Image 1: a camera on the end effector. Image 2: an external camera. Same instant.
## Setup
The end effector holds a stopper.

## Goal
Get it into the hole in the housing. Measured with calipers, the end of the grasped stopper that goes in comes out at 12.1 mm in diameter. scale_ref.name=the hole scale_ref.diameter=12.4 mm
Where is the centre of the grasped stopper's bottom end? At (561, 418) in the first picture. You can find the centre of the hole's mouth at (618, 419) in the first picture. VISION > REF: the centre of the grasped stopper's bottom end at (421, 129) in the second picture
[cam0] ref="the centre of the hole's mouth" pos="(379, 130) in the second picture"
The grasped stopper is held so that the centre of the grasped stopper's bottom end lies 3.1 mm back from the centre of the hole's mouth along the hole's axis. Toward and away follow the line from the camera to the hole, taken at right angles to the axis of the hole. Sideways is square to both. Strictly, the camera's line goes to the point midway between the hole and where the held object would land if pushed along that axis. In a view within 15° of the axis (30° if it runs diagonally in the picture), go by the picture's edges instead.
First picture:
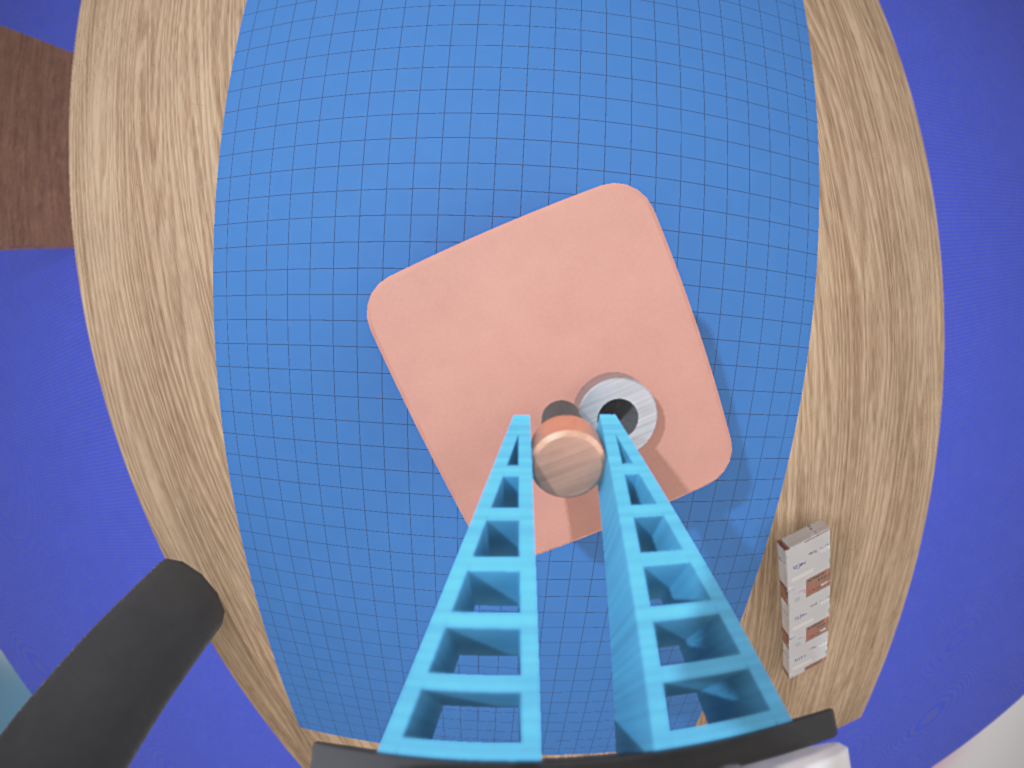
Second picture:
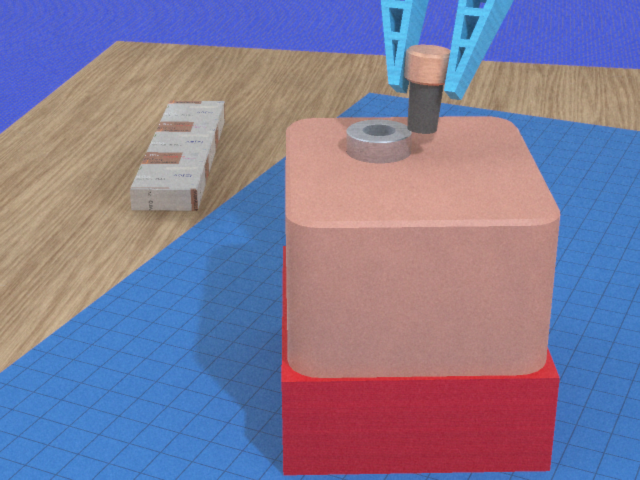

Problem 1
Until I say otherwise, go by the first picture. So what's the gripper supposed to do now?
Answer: Tilt the stopper's rear end 4° to the right and 2° toward the viewer, pivoting on its tip. Shift the stopper 14 mm to the right and 9 mm away from the viewer. Then guide it straight in.
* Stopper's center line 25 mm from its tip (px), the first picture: (566, 457)
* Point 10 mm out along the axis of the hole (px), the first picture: (625, 430)
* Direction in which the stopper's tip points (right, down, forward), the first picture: [0.04, -0.29, 0.96]
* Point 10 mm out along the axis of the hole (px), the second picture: (379, 104)
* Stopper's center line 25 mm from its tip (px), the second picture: (428, 62)
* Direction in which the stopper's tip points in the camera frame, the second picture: [-0.07, 0.92, 0.39]
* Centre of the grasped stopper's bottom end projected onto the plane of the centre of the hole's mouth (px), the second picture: (421, 137)
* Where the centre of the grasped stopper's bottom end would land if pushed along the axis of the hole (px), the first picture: (559, 415)

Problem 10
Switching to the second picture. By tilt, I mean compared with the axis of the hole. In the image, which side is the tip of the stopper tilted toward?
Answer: Left

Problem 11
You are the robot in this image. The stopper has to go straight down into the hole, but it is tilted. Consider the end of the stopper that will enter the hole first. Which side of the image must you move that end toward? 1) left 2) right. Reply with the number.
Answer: 2
